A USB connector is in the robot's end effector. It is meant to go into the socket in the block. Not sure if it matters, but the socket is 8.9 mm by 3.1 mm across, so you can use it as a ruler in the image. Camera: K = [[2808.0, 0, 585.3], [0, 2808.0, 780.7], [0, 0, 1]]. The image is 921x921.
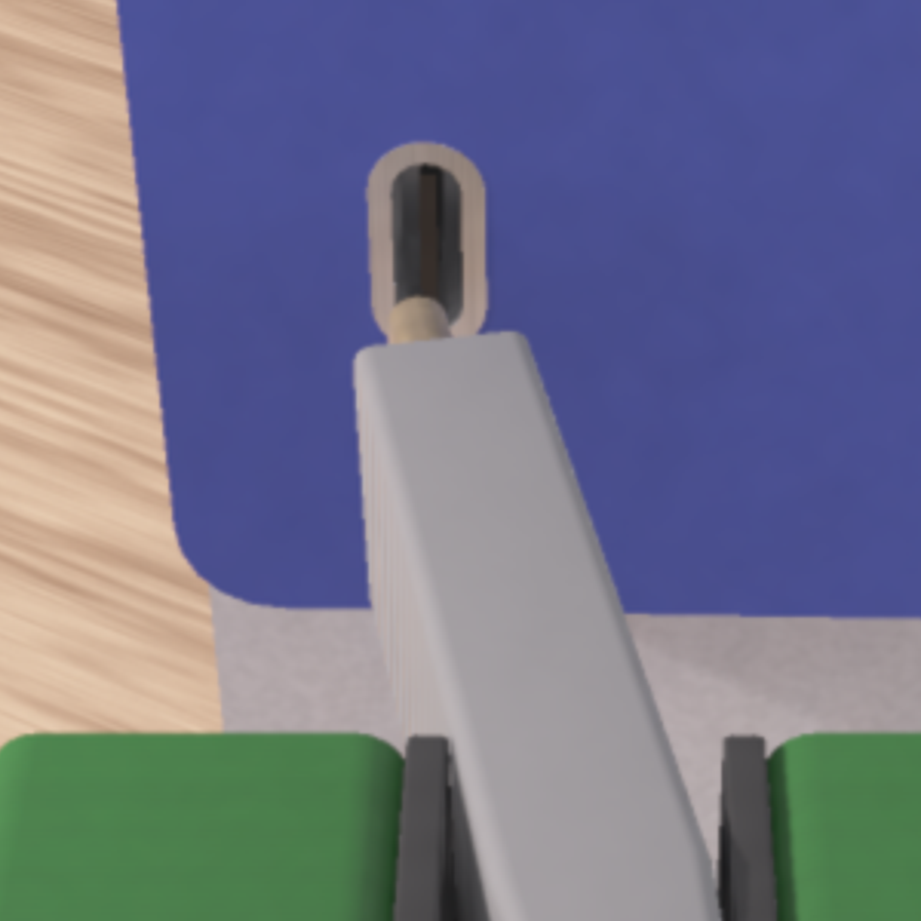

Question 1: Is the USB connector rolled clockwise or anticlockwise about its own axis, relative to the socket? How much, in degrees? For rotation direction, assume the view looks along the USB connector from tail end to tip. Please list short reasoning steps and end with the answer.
Across its tip, its midline runs from [390, 383] to [448, 376]
Matched to the socket, that would run from [390, 382] to [448, 377]
So it's rolled about 1° anticlockwise
Answer: 1° anticlockwise

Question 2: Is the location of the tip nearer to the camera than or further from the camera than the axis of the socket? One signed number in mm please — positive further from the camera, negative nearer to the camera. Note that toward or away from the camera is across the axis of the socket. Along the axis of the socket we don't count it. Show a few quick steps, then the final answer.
Tip at [419, 379], socket at [427, 250]
Gap along the axis ≈ 7.2 mm
Pushed straight in, it lands at [427, 283]
Its miss has a component of 33.0 px further from the camera
Scale that way ≈ 18.94 px/mm
Offset = 33.0 / 18.94 = 1.7 mm
Answer: 1.7

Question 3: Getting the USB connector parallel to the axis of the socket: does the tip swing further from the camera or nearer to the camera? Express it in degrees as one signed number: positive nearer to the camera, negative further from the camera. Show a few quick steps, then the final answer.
Tip at [419, 379]
30 mm back along its center line: [548, 824]
If it were straight, that would be at [379, 893]
The difference has a component of 66.7 px nearer to the camera
At about 19.9 px/mm, that's 66.7 / 19.9 = 3.4 mm
Its tail end leans asin(3.4 / 30) = 7° that way, so its tip points further from the camera
Answer: 7

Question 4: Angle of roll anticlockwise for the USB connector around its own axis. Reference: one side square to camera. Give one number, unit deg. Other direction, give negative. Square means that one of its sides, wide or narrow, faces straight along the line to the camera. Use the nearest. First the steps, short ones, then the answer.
Across its tip, its midline runs from [390, 383] to [448, 376]
Square to the camera, that would run from [391, 388] to [447, 371]
So it's rolled about 11° clockwise
Answer: -11

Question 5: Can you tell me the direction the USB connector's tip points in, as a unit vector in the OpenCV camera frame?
[-0.19, -0.62, 0.76]
